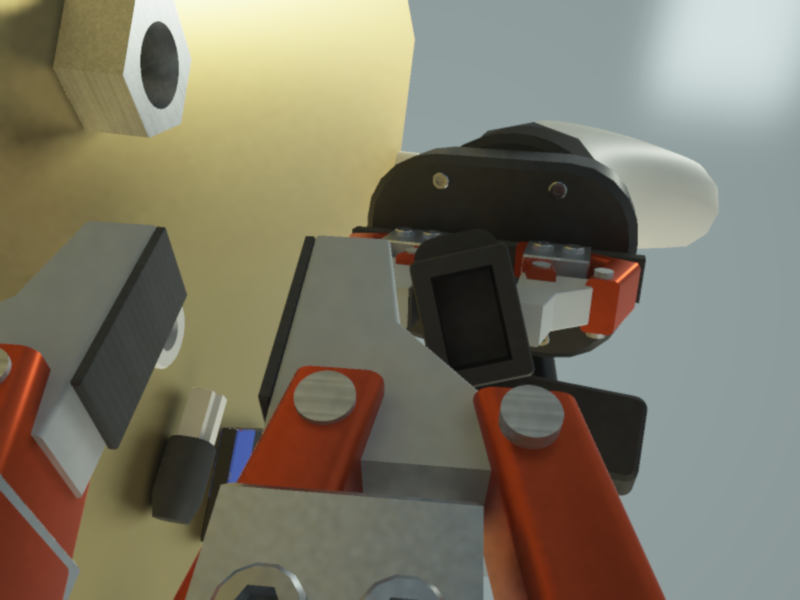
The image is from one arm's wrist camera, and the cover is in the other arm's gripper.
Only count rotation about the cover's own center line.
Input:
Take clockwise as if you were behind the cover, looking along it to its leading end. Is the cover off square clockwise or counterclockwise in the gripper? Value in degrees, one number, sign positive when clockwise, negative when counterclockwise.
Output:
+20

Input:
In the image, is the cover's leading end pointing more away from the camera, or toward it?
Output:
Toward

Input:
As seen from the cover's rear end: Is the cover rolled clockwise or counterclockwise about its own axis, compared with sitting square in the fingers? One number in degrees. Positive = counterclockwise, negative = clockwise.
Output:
-20
